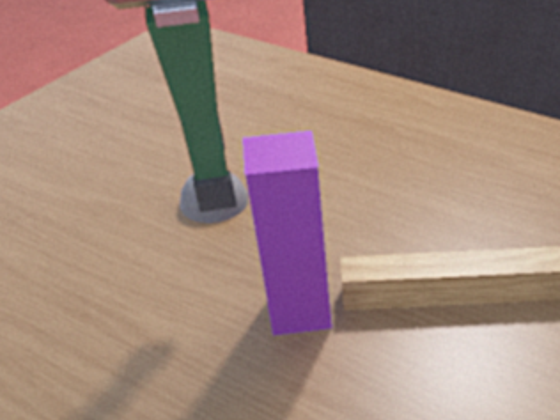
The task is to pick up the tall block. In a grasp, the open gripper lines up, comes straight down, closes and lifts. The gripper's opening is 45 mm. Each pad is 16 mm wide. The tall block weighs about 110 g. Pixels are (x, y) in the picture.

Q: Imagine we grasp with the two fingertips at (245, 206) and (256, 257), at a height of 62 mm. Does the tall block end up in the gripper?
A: Yes
